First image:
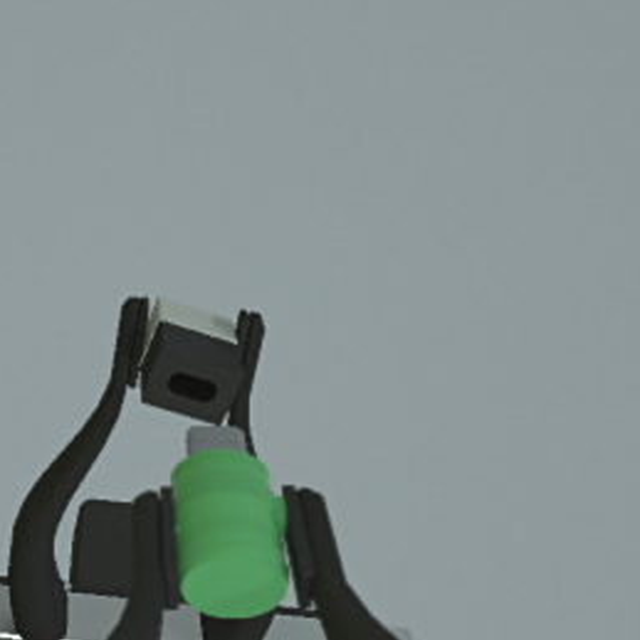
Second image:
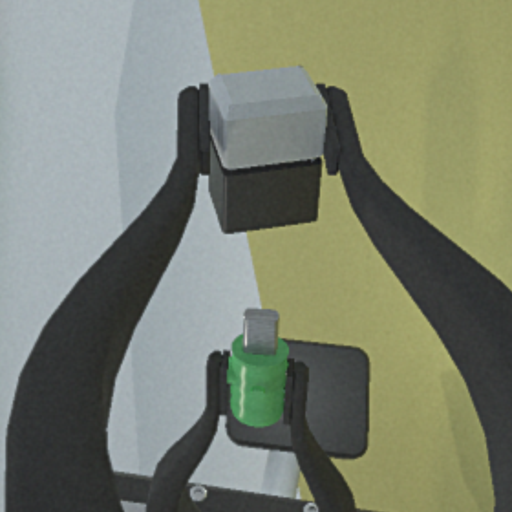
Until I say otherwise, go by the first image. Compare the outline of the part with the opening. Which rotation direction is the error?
Counterclockwise
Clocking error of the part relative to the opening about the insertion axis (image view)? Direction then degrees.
CCW 17 deg
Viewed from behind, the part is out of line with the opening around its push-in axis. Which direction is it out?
Counterclockwise
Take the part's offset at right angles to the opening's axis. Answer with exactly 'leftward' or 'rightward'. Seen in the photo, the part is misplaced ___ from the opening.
rightward
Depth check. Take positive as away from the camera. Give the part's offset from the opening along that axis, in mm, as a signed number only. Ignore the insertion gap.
-19
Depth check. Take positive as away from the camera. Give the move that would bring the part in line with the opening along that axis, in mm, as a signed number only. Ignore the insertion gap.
+19
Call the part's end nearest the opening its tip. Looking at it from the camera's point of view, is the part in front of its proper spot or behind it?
front
